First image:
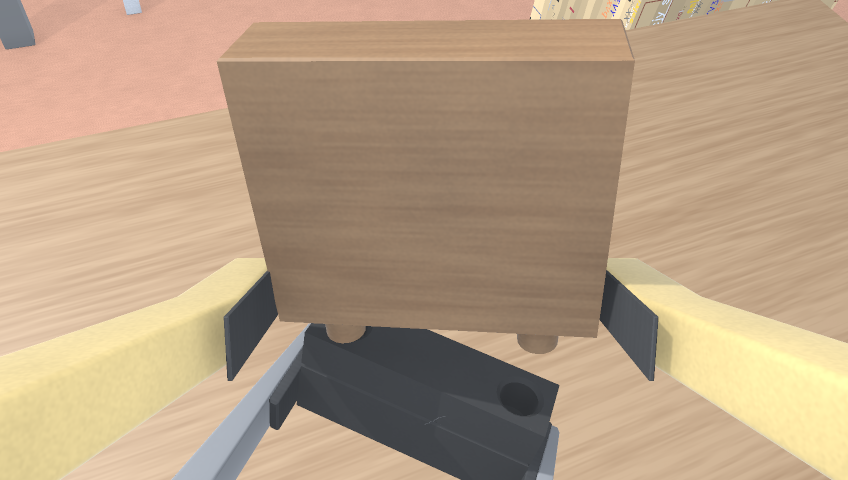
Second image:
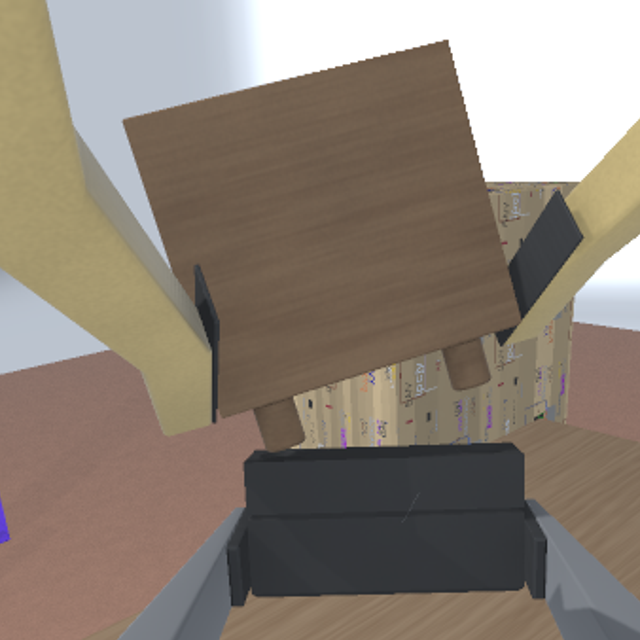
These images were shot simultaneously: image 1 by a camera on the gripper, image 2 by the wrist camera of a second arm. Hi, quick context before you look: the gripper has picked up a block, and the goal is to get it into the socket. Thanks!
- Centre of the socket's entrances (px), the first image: [433, 358]
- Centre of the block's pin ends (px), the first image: [440, 336]
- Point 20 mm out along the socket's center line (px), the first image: [453, 295]
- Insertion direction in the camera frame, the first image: [-0.19, 0.74, 0.65]
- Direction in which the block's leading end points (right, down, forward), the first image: [0.05, 0.80, 0.59]
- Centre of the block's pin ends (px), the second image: [381, 415]
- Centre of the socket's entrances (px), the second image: [383, 452]
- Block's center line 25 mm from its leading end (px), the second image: [345, 294]
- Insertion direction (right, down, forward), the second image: [0.03, 0.98, 0.17]
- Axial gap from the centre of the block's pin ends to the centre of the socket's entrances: 7.5 mm
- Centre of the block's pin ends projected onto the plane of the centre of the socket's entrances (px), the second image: [382, 452]
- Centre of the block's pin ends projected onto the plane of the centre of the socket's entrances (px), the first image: [433, 358]

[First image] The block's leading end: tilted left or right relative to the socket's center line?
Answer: Right

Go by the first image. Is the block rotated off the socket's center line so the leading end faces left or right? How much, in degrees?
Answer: 14.7 degrees right

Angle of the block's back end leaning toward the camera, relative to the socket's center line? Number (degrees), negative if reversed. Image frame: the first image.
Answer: -1.5

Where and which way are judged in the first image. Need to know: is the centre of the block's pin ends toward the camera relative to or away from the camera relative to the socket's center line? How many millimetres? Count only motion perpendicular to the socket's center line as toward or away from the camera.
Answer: 0.0 mm

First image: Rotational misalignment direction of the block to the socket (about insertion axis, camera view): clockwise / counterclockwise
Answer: counterclockwise

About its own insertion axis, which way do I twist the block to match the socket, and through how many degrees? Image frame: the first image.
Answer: Clockwise, through 13.2 degrees.

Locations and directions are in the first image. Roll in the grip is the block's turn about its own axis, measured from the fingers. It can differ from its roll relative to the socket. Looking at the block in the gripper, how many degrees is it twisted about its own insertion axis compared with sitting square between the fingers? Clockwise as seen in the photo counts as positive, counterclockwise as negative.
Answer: 7.3°

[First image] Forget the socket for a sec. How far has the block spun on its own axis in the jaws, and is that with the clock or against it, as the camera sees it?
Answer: 7.3 degrees with the clock

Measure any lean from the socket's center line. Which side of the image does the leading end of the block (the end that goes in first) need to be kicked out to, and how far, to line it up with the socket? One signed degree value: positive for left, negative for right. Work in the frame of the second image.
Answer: 14.7°
